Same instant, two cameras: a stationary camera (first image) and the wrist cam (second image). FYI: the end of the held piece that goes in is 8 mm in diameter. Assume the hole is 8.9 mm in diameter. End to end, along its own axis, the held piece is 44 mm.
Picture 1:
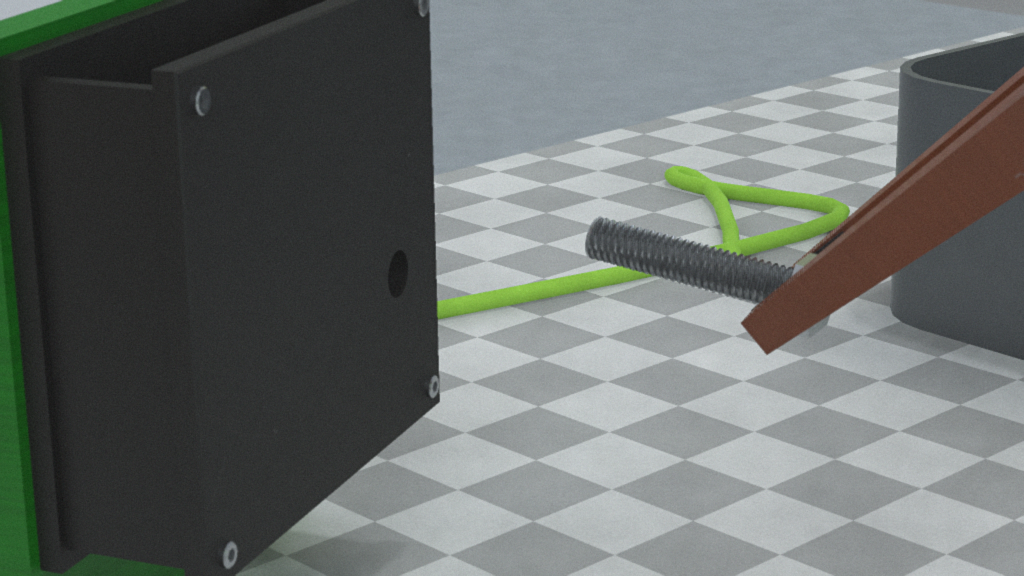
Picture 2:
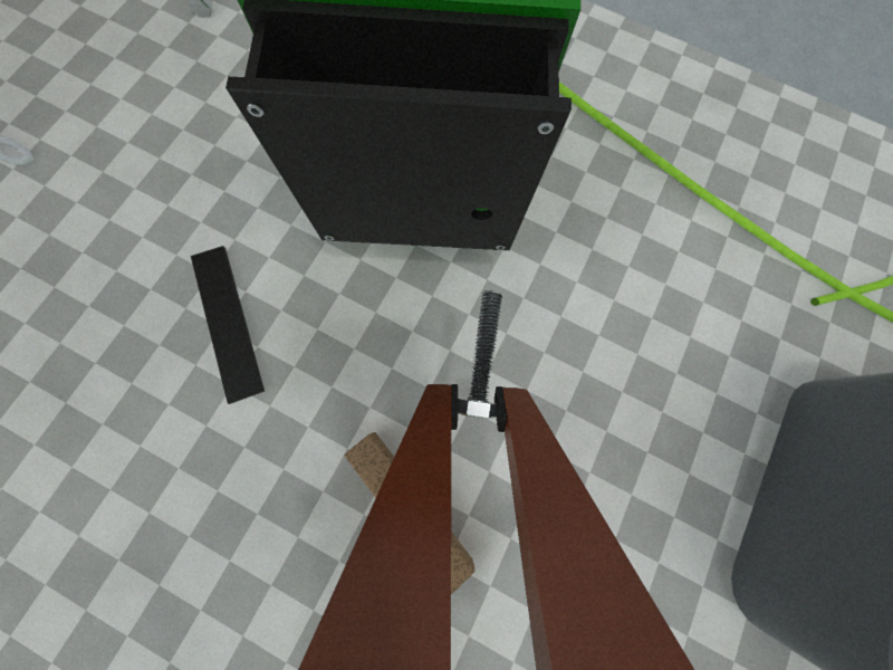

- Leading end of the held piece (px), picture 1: (593, 236)
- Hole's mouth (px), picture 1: (398, 273)
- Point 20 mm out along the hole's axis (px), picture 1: (498, 284)
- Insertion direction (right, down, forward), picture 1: [-0.93, -0.10, 0.36]
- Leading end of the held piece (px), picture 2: (492, 292)
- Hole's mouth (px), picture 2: (481, 214)
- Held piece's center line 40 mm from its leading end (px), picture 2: (477, 404)
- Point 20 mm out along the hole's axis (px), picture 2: (480, 259)
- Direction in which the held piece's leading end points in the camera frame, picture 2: [0.15, -0.98, 0.10]
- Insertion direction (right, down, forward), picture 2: [0.04, -0.97, 0.22]
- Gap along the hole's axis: 37.0 mm
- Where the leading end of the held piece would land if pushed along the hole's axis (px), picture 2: (494, 201)
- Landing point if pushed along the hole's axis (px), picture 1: (404, 218)
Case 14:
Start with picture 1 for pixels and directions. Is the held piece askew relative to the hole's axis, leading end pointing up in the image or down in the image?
Up
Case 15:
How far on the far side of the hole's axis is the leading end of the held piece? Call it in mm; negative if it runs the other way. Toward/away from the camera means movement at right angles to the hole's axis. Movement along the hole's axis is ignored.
+0.4
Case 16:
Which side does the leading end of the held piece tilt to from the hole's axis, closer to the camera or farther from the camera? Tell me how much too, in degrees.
Farther, 3 degrees
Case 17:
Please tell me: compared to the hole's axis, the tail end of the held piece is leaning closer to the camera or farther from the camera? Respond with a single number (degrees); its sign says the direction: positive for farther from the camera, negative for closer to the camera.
-3
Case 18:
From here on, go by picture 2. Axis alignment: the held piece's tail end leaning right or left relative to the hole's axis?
Left
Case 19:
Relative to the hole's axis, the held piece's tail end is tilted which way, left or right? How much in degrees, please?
Left, 7 degrees
